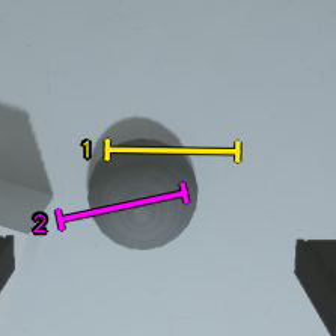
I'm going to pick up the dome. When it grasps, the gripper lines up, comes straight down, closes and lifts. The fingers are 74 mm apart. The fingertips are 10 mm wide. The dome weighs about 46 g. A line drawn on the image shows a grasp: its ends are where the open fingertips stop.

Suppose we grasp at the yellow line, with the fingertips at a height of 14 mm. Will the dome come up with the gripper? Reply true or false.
false
